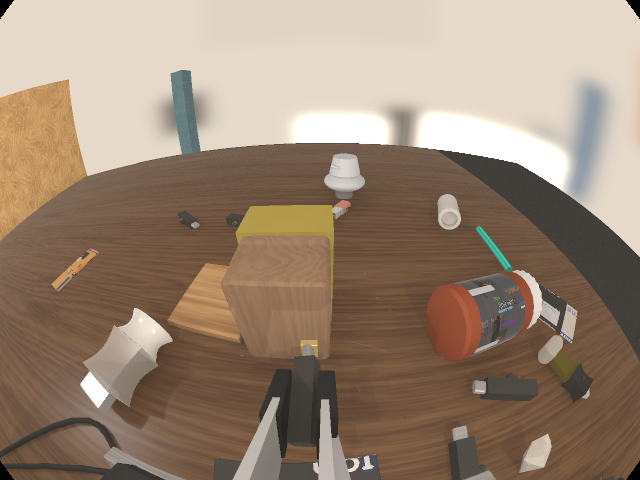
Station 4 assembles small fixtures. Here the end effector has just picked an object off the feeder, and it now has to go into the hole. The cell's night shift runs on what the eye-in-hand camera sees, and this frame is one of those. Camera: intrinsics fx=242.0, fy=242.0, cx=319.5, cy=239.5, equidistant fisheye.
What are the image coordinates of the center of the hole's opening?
[309, 351]
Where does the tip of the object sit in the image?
[308, 348]
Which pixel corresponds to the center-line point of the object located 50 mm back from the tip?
[302, 443]
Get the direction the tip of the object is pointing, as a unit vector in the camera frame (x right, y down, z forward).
[0.03, -0.54, 0.84]
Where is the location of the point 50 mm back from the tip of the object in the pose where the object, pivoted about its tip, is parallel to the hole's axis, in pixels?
[304, 443]
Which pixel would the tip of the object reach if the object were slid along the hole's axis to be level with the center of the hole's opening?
[308, 345]
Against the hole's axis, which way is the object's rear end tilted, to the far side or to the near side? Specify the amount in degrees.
Near side, 1°
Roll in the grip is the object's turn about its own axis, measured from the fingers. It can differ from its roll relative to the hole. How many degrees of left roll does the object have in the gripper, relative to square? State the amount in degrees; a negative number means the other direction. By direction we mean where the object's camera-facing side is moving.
13
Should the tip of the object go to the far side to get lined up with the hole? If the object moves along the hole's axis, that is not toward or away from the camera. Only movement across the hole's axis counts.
Yes
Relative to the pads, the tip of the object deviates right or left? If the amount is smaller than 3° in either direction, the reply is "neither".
neither
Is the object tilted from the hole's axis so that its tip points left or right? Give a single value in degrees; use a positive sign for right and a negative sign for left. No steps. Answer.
1
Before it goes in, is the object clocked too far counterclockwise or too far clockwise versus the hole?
counterclockwise
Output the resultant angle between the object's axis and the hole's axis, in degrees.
2°
